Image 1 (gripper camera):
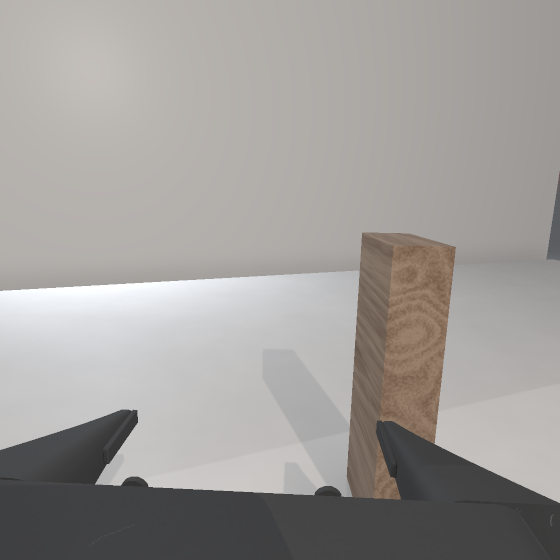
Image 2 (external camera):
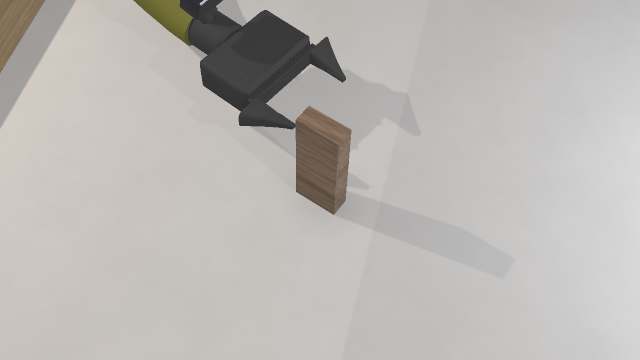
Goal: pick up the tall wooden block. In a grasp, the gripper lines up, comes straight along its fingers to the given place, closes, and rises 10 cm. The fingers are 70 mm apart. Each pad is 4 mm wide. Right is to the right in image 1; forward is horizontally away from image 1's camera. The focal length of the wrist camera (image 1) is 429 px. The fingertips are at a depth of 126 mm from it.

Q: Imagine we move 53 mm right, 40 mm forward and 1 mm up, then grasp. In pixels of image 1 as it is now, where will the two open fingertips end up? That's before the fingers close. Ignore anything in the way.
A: (307, 364) and (491, 372)

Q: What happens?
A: It's held firmly, and lifts cleanly.
